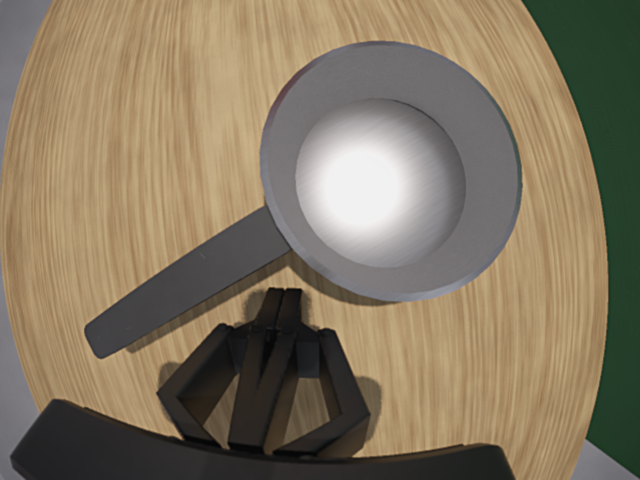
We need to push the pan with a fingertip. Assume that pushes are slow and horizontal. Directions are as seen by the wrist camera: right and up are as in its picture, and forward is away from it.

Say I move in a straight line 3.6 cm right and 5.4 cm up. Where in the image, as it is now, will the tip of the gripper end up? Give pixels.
(355, 203)

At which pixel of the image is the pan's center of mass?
(373, 180)

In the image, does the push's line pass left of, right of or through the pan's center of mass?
Through it

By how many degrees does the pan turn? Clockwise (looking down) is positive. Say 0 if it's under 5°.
0
